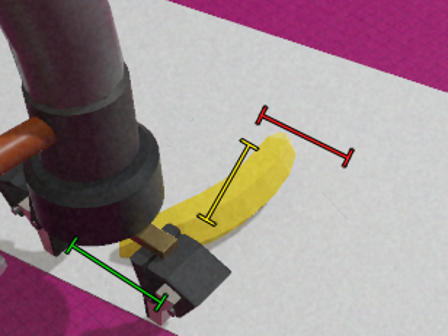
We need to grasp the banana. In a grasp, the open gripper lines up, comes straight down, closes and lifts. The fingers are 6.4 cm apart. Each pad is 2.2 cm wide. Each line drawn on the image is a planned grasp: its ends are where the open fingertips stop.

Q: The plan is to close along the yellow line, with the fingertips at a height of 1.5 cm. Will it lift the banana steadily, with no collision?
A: No.
